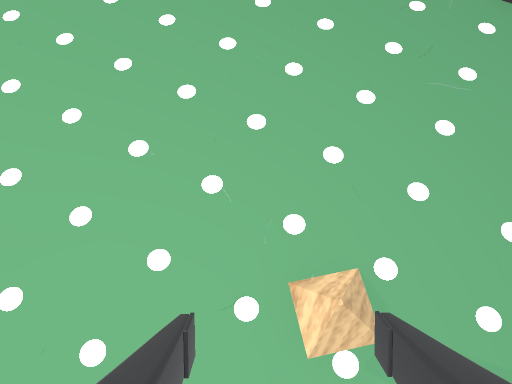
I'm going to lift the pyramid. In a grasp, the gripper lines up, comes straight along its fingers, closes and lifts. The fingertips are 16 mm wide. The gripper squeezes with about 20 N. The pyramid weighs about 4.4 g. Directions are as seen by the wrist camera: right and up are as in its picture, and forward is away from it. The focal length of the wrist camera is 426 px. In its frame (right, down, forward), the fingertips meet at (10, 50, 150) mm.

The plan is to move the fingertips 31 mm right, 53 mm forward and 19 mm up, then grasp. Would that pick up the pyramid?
No.

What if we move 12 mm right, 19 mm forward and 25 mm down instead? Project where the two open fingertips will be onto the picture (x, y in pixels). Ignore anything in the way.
(231, 381) and (391, 380)

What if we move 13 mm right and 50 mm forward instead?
(237, 298) and (372, 297)

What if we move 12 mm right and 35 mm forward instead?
(235, 307) and (380, 305)

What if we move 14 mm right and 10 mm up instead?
(235, 307) and (415, 305)
